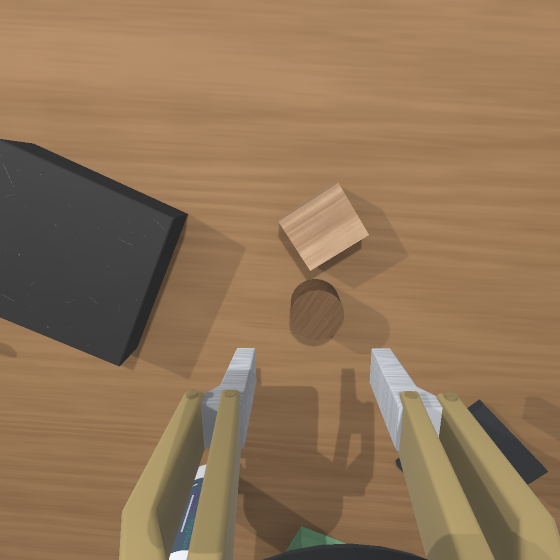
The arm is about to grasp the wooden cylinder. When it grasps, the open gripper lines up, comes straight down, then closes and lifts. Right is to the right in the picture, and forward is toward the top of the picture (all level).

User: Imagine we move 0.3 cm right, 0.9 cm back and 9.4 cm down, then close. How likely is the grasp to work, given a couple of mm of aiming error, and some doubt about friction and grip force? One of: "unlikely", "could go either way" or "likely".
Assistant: likely
